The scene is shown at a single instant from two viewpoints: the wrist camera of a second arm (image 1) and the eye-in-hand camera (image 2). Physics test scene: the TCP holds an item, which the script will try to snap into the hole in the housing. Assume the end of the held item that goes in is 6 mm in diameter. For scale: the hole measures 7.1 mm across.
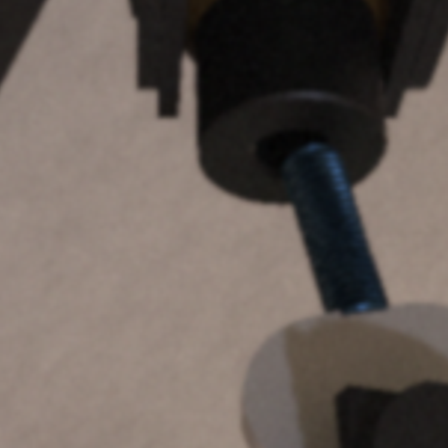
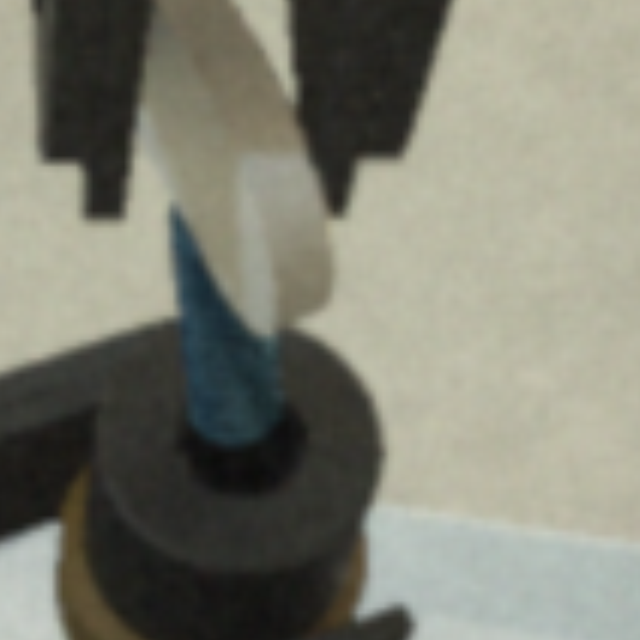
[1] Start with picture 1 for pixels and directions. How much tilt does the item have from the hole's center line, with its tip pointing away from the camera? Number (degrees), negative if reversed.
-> 5
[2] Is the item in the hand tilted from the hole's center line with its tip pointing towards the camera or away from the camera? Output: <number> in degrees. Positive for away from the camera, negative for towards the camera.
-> 5
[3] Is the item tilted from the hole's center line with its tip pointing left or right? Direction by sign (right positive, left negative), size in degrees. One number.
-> -10
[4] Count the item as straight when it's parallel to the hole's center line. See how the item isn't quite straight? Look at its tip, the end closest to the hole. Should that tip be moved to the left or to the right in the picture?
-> Right
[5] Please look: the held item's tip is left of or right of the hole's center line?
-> right
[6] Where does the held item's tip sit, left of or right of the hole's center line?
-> right
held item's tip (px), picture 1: [311, 164]
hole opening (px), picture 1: [291, 155]
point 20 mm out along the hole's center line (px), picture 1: [304, 339]
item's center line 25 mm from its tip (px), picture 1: [378, 380]
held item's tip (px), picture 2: [236, 405]
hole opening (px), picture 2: [241, 438]
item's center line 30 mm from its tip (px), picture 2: [205, 84]
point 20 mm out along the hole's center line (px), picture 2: [282, 268]
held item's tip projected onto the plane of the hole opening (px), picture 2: [235, 411]
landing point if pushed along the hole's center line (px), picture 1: [310, 158]
